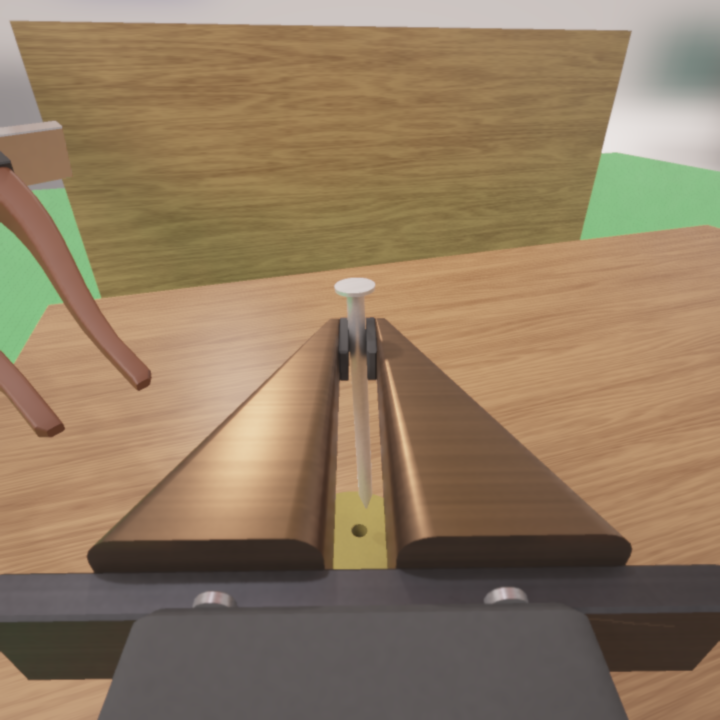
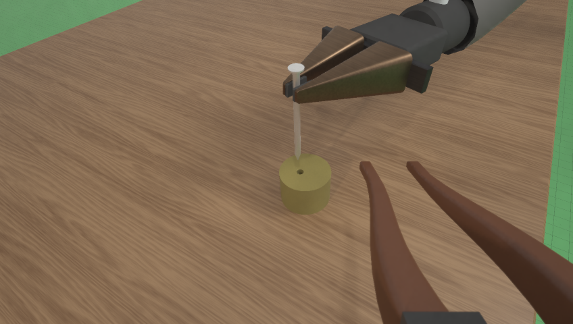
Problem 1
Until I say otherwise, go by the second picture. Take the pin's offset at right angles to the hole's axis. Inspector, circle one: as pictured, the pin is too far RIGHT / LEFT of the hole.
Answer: Left
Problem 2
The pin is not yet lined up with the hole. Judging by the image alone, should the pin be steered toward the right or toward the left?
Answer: Toward the right
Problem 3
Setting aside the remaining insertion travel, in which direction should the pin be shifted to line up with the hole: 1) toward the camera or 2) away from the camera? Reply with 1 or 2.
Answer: 1
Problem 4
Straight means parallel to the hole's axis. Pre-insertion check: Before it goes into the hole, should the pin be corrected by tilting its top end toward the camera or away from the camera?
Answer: Its top end should be tilted 2° away from the camera.
